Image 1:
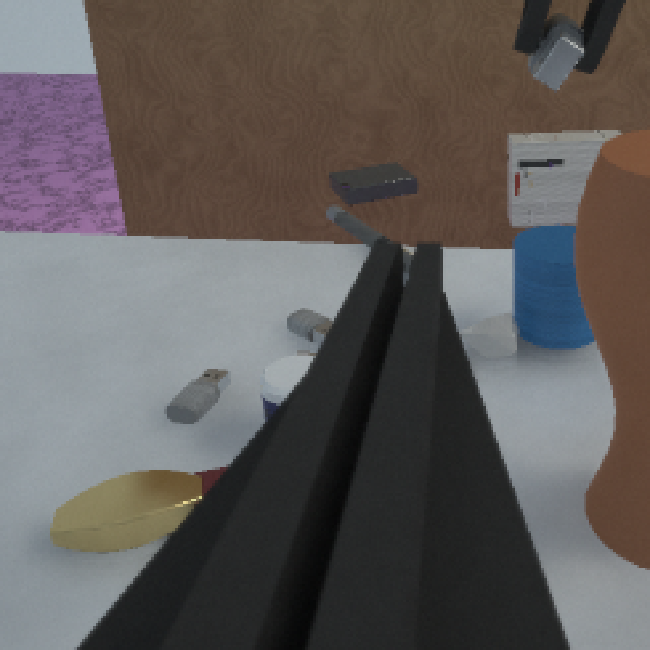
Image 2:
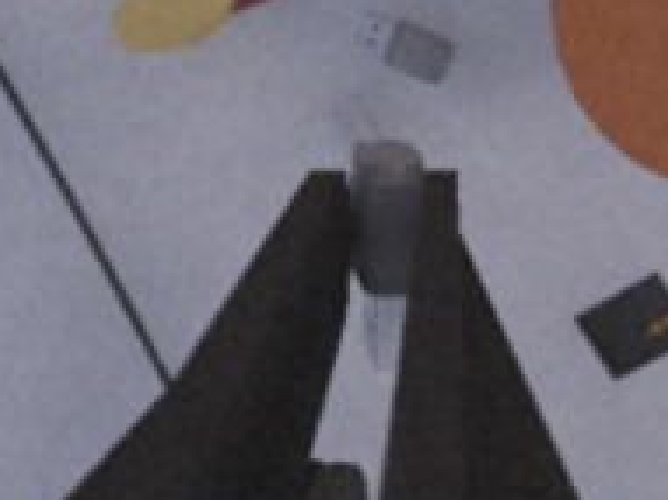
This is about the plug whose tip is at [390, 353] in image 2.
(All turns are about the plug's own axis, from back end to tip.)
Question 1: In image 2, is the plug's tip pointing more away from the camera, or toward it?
Away
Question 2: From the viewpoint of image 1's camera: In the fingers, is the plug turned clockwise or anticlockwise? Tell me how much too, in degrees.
Clockwise, 15.2 degrees
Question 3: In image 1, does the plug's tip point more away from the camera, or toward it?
Toward
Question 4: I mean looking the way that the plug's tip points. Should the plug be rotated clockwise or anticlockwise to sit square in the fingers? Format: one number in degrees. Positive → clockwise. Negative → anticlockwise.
15.2
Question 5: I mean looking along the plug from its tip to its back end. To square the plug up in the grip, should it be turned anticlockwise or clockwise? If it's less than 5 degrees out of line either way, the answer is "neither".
Anticlockwise
